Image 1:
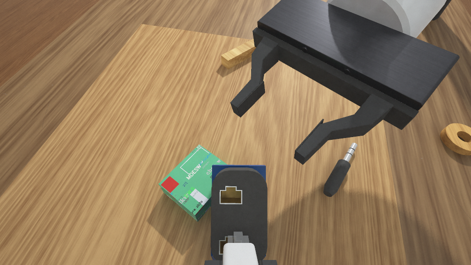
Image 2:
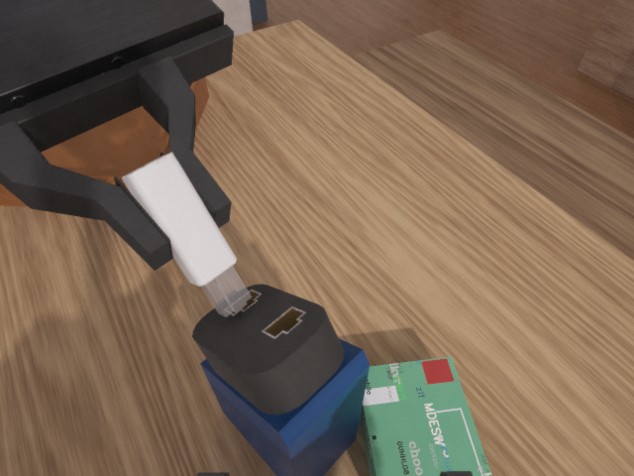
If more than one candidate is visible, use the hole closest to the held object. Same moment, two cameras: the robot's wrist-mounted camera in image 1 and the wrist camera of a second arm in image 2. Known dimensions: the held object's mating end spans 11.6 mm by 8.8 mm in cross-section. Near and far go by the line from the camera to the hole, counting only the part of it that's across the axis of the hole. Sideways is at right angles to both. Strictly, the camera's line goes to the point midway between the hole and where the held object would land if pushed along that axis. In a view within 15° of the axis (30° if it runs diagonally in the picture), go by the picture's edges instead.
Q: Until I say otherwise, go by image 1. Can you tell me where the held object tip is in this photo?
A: (237, 241)
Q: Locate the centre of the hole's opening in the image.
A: (230, 247)
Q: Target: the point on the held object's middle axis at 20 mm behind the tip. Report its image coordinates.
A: (239, 260)
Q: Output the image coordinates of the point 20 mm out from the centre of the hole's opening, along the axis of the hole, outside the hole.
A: (230, 264)
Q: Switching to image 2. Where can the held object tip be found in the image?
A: (235, 305)
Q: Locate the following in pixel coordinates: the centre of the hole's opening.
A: (242, 302)
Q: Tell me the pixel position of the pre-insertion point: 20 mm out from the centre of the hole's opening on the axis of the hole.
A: (217, 258)
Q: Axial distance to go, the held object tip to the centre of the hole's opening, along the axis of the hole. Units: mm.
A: 3 mm
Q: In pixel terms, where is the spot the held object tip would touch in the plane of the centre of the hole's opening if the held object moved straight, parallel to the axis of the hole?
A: (239, 312)
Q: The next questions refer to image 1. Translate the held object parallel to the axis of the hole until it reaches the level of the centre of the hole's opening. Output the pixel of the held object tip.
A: (237, 239)
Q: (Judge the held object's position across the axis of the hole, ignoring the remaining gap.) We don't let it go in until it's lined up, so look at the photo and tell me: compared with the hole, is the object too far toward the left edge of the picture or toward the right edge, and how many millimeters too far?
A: Toward the right edge, 4 mm
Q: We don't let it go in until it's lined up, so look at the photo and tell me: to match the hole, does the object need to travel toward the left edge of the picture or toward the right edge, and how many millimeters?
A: Toward the left edge, 4 mm
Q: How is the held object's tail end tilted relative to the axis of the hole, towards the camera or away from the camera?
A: away
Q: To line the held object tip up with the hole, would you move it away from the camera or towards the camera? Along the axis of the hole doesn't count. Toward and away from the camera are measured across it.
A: away
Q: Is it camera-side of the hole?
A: Yes.
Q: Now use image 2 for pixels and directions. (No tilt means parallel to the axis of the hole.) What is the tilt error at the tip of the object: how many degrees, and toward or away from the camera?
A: 3° toward the camera
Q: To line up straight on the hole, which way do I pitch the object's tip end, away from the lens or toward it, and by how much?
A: Away from the lens, 3°
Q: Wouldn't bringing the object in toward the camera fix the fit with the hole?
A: No
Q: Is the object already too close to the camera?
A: Yes
